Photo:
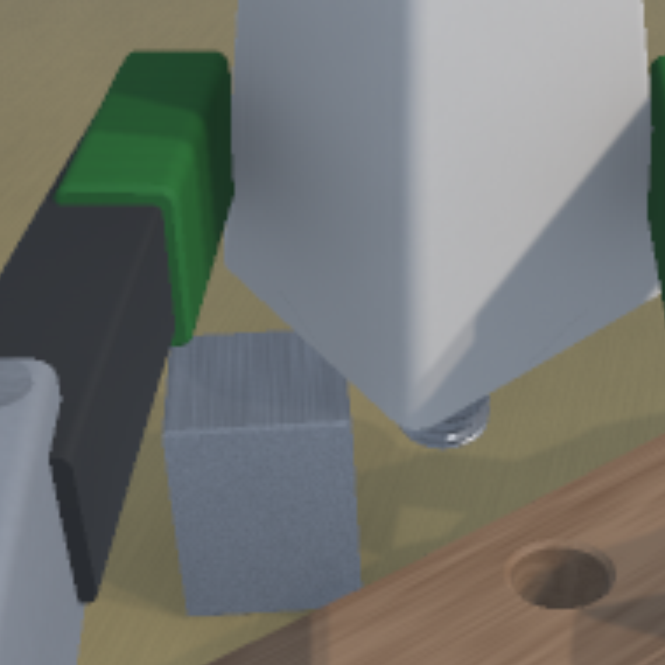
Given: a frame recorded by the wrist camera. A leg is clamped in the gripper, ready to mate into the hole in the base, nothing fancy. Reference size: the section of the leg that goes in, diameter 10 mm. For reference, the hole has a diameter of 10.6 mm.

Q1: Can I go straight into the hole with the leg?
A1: No. Tilt the leg's back end 11.6° away from the camera, pivoting on its tip. Move the leg 12 mm right and 8 mm toward the camera. Then push it straight in.

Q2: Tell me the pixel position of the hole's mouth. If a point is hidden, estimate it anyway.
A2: (559,573)

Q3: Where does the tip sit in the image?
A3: (443,417)

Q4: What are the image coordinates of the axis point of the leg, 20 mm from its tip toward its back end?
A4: (440,272)

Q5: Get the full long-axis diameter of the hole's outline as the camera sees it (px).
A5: 99 px

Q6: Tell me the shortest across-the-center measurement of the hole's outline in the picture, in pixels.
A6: 62 px

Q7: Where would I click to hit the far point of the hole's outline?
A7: (558,542)

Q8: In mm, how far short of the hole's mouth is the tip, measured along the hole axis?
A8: 14 mm

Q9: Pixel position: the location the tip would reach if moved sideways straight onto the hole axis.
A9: (563,464)

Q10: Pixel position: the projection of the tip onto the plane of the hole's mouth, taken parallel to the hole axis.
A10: (445,525)
